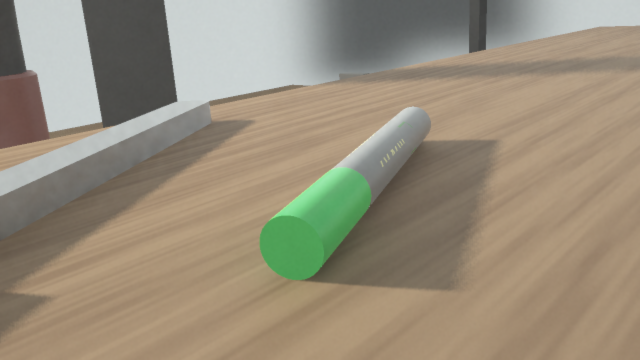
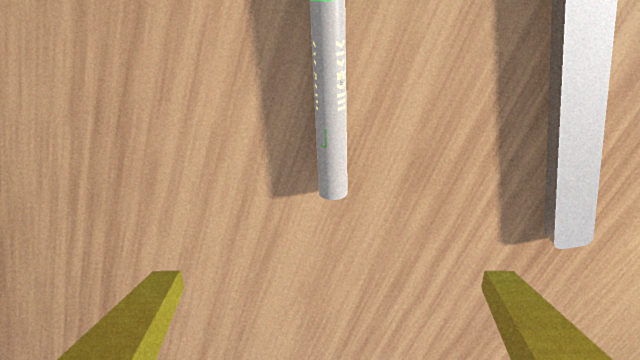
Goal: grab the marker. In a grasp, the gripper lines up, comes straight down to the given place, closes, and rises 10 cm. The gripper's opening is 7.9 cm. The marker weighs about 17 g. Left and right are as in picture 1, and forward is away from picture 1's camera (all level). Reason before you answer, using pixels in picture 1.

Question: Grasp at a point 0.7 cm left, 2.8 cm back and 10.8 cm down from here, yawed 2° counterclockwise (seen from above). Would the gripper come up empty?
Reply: Open fingertips: [271, 133] and [505, 137]
Their height above the table: 1.9 cm
Way in: clear.
Between the pads: nothing. They close 0.3 cm short of it.
Answer: Yes
